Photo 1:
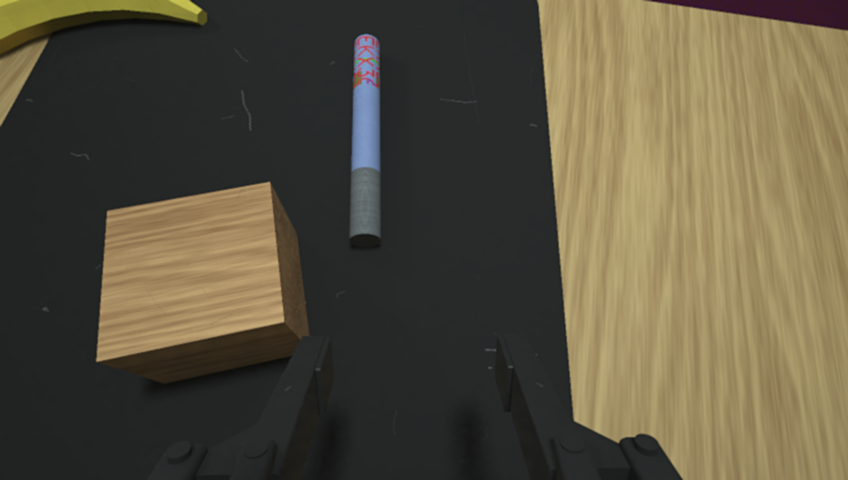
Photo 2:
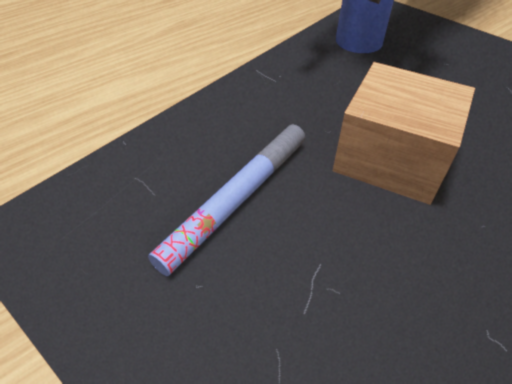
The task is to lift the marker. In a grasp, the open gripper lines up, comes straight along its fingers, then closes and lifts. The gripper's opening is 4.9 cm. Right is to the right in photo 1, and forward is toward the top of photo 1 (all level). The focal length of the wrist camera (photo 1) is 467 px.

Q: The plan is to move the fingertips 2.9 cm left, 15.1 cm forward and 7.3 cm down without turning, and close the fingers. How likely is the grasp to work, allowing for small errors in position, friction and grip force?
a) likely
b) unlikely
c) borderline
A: a

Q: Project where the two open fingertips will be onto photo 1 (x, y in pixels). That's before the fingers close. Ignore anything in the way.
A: [324, 121] and [408, 121]
